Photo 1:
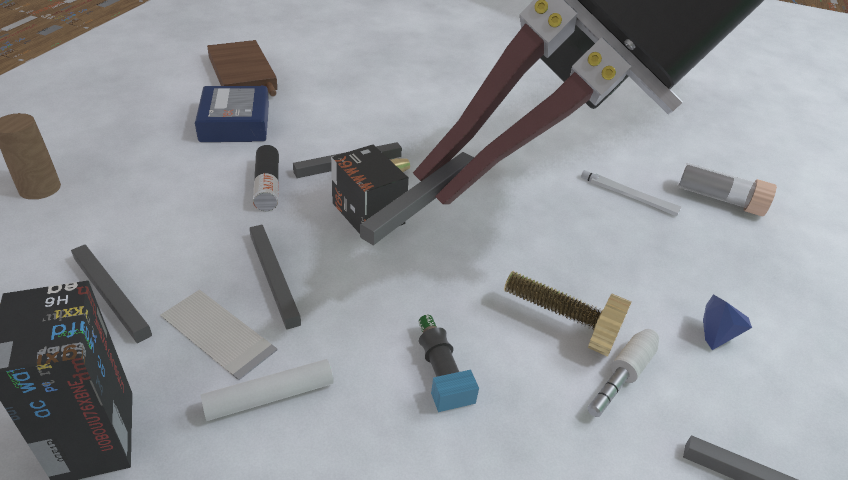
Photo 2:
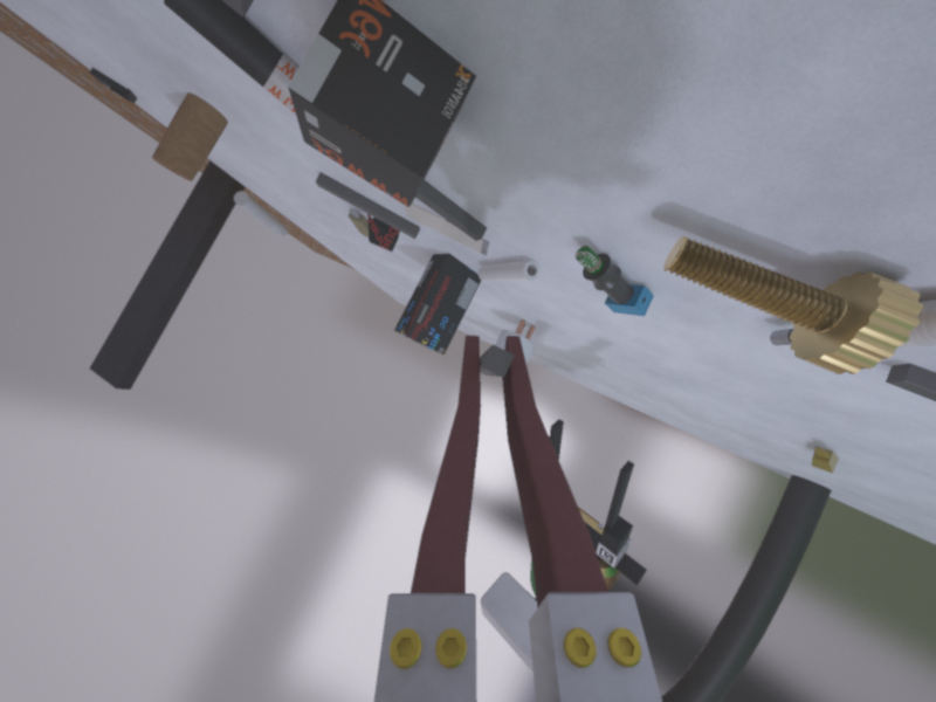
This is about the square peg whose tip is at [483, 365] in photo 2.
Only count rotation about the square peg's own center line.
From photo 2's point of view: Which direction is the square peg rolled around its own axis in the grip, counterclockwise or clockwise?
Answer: Clockwise
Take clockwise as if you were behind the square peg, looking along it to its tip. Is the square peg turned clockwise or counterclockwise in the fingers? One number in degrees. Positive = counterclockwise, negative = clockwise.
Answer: -25.6
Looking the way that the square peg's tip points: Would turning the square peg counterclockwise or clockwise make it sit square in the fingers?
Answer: Counterclockwise
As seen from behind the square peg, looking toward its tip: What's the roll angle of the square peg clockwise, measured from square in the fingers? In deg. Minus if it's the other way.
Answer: +25.6
